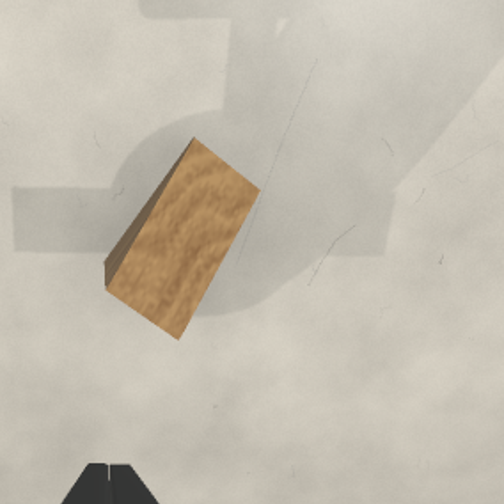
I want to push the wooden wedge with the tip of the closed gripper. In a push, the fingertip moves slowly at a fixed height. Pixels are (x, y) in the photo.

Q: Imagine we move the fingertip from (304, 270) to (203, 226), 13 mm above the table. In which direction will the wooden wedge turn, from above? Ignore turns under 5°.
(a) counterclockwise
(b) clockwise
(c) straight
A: a
